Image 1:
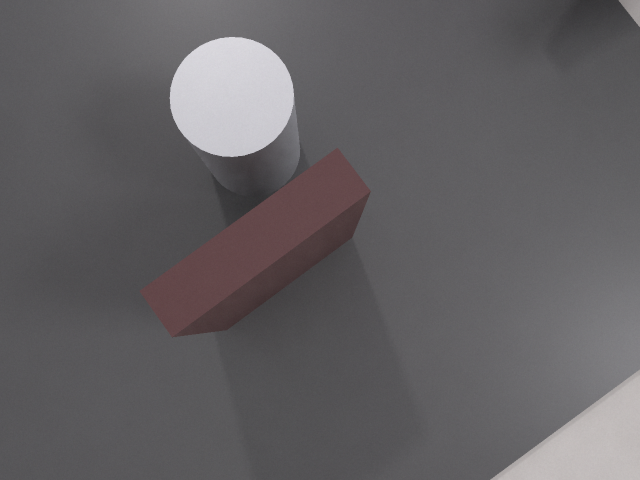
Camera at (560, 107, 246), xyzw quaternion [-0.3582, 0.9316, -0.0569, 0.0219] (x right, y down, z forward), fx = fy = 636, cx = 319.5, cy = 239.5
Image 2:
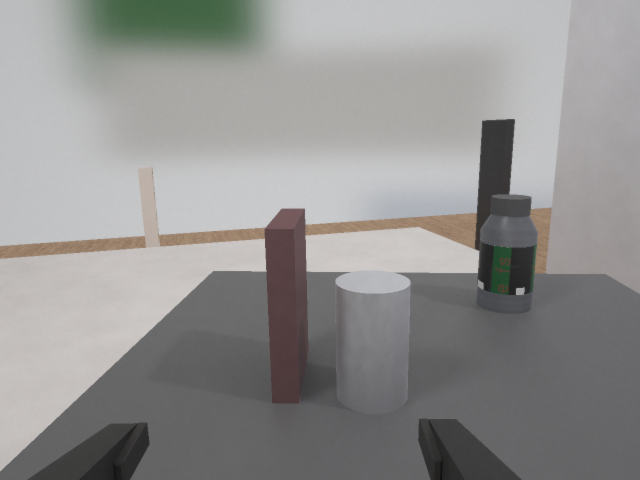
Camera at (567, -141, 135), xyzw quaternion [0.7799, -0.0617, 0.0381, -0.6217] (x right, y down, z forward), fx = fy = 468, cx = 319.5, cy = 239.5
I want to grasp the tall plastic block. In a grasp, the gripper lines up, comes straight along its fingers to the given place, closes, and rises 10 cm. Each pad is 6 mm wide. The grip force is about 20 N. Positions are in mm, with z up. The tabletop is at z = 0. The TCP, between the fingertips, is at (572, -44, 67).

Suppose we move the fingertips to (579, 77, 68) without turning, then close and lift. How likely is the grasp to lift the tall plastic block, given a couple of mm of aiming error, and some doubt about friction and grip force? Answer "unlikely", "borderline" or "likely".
borderline
